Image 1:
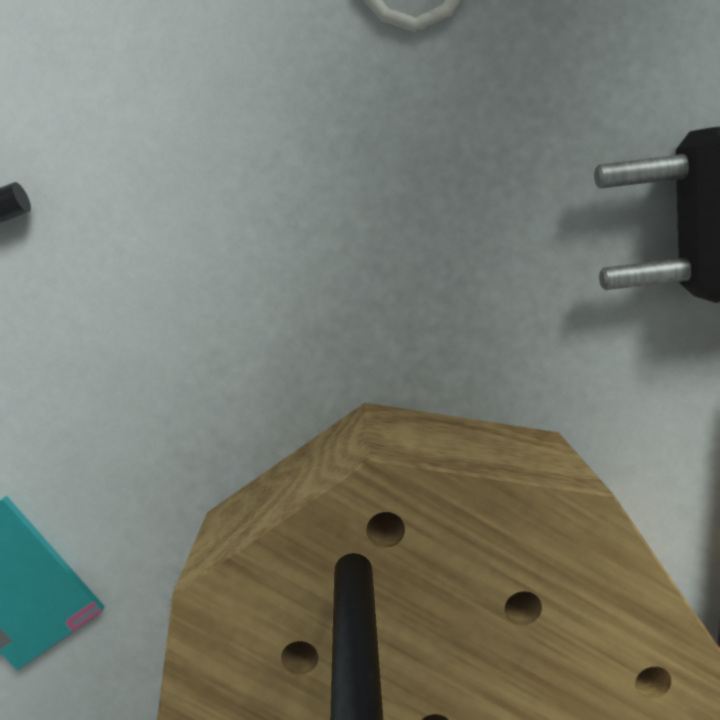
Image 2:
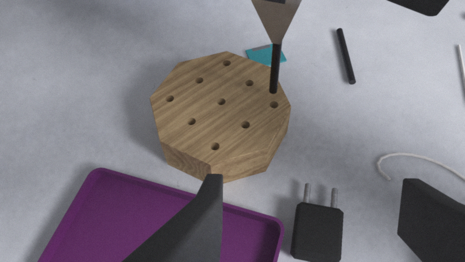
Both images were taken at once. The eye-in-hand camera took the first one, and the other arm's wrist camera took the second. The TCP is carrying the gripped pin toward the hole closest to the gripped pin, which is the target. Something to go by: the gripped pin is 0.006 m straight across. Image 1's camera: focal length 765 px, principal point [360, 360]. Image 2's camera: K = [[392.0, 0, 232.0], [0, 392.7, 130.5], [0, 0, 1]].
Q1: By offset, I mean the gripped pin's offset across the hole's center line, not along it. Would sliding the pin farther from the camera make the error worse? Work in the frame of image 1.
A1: Yes
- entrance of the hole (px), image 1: [385, 529]
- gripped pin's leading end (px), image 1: [353, 570]
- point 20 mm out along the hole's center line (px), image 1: [393, 591]
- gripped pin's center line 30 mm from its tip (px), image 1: [356, 695]
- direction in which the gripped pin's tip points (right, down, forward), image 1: [-0.02, -0.22, 0.98]
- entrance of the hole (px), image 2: [273, 104]
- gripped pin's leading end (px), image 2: [273, 90]
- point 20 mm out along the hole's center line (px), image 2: [275, 87]
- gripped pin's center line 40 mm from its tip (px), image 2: [276, 50]
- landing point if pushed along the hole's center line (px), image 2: [272, 98]
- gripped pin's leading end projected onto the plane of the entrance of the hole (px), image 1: [352, 545]
